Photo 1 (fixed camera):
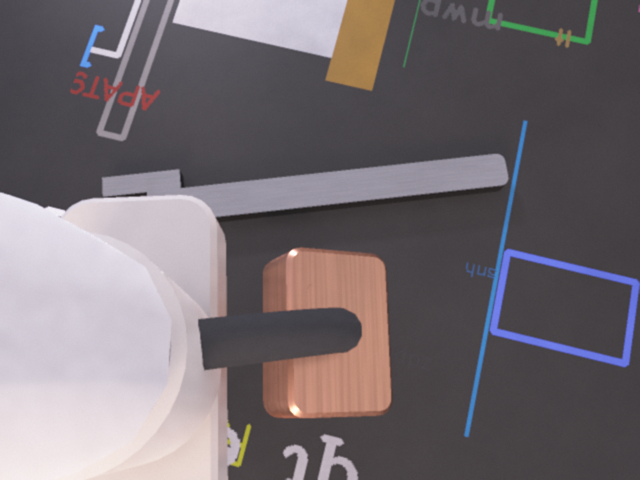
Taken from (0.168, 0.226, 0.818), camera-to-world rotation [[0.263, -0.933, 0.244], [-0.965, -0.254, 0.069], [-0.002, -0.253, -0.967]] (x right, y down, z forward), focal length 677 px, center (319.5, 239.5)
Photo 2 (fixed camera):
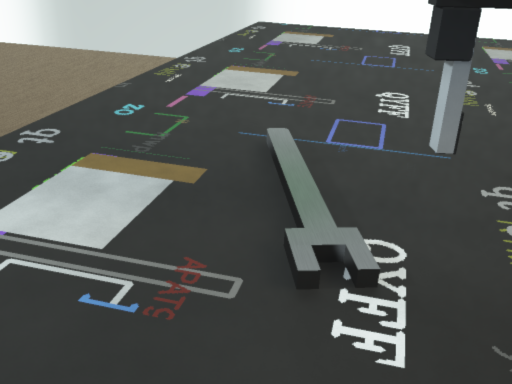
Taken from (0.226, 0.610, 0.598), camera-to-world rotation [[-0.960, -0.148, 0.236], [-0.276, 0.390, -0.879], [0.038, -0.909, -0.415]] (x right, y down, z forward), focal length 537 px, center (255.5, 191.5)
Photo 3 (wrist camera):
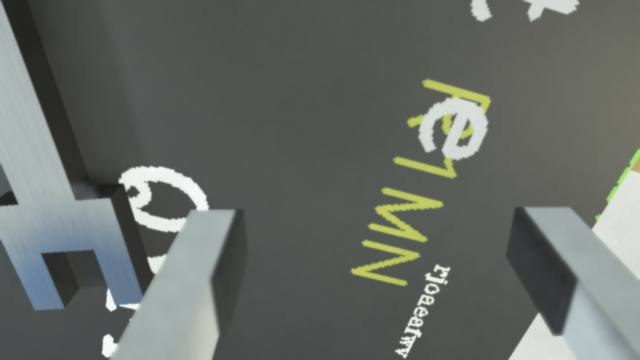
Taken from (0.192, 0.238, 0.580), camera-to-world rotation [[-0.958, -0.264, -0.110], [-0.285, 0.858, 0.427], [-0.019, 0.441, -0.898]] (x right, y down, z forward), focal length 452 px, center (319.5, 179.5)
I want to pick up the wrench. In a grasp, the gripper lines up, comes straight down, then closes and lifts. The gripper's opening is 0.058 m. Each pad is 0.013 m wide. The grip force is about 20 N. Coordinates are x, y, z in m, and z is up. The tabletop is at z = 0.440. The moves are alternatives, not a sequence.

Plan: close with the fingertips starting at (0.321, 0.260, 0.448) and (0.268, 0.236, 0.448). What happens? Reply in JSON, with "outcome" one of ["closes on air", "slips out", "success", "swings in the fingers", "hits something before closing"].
{"outcome": "success"}

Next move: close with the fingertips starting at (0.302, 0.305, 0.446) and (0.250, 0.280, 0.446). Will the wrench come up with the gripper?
Yes

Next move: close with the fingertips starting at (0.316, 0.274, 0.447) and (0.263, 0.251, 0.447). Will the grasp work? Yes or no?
Yes
